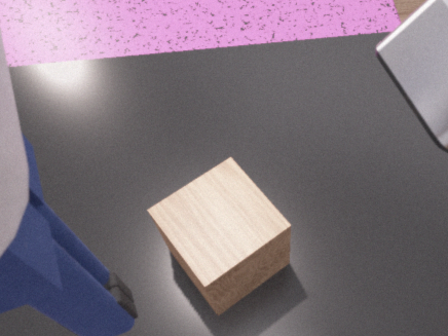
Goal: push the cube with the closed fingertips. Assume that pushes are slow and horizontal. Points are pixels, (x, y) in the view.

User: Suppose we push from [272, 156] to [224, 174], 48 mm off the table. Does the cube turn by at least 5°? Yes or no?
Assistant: Yes
